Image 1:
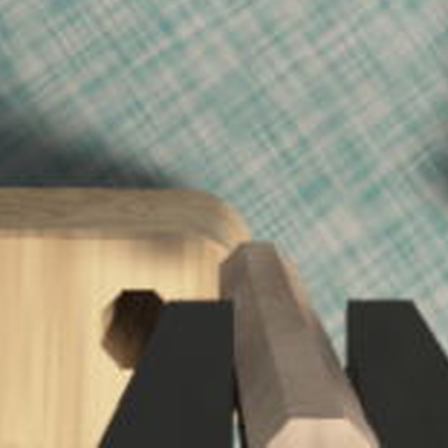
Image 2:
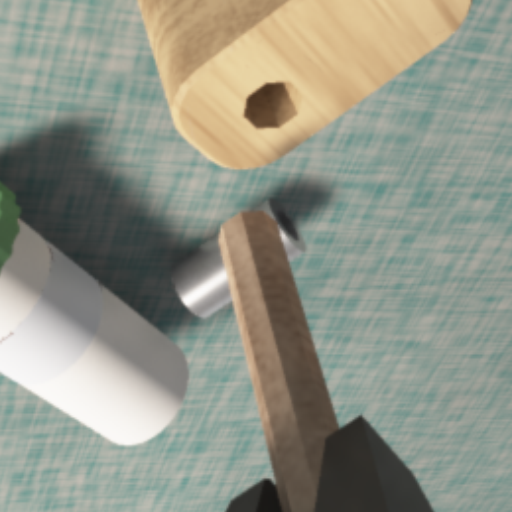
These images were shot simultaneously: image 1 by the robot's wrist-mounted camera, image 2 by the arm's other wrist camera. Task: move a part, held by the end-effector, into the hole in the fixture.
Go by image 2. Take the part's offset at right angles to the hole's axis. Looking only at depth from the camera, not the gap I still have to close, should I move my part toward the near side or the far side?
Toward the near side.
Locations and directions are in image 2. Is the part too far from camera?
Yes
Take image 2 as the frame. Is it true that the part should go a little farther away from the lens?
No
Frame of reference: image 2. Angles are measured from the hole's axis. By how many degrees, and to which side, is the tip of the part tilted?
3° to the right
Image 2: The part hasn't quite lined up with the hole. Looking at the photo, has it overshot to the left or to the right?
It has overshot to the left.
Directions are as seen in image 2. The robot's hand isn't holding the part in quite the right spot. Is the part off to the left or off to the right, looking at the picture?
It's off to the left.
